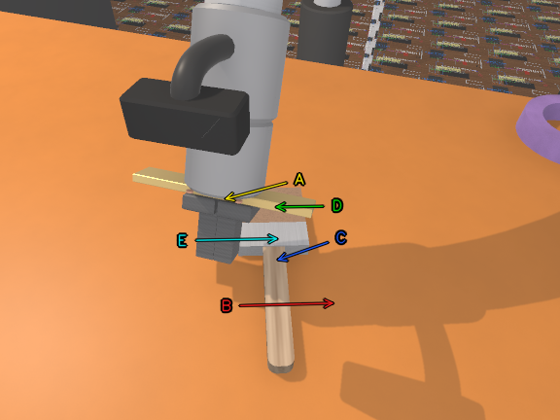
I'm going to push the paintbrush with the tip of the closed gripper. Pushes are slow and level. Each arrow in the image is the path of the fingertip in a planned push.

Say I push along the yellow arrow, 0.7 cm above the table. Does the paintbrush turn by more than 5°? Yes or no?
Yes
